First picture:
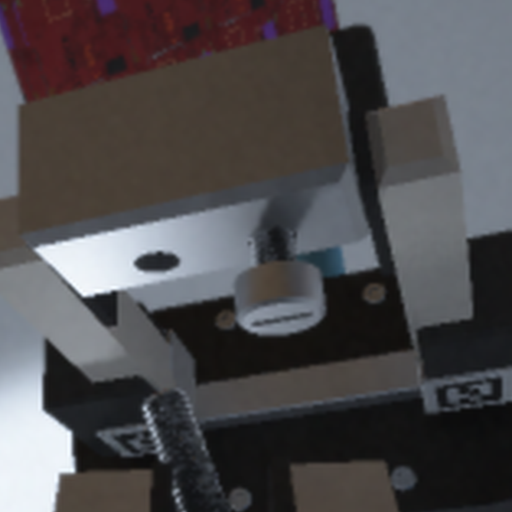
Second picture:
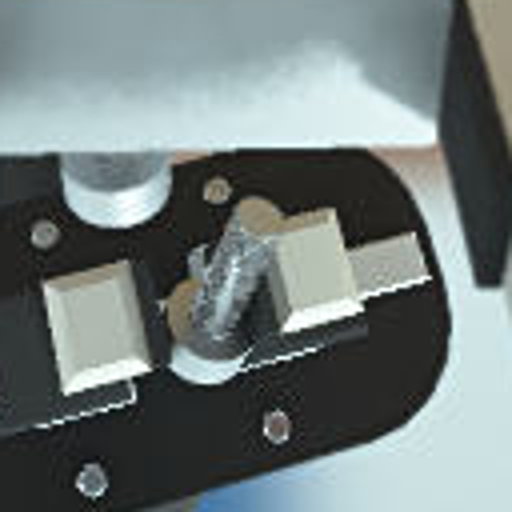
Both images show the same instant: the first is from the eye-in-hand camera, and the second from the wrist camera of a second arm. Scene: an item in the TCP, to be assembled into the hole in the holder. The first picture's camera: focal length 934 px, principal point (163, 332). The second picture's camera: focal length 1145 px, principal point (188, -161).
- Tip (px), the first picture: (163, 400)
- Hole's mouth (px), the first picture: (157, 262)
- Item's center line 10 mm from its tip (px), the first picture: (189, 470)
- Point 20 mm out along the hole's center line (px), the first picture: (165, 400)
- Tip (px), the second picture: (259, 218)
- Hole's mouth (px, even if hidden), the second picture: (271, 104)
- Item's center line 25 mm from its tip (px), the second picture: (201, 340)
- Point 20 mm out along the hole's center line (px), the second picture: (269, 236)
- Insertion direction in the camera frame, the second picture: [-0.03, -0.85, -0.52]
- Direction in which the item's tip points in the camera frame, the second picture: [0.26, -0.79, -0.55]
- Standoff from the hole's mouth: 21.2 mm
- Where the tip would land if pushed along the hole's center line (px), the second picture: (261, 79)
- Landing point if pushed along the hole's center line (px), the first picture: (154, 250)

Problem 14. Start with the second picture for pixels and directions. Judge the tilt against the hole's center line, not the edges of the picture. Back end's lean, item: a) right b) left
b

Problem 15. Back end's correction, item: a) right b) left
a

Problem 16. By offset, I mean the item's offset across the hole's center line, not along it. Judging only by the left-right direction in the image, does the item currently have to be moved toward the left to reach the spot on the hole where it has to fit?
No

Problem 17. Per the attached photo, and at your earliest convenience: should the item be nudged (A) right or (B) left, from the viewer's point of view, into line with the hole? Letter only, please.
A

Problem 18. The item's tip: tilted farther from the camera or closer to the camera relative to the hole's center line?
Closer

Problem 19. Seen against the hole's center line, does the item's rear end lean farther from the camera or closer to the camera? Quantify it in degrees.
Farther, 2°

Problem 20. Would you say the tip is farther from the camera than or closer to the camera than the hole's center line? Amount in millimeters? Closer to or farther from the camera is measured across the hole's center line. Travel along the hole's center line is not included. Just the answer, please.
Farther, 3.5 mm

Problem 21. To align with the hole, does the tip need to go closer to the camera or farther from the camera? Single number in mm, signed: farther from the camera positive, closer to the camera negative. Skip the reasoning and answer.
-3.5

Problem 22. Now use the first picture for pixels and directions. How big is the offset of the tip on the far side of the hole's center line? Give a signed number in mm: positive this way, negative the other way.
-3.7

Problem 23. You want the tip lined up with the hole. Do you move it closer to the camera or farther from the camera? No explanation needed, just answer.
Farther
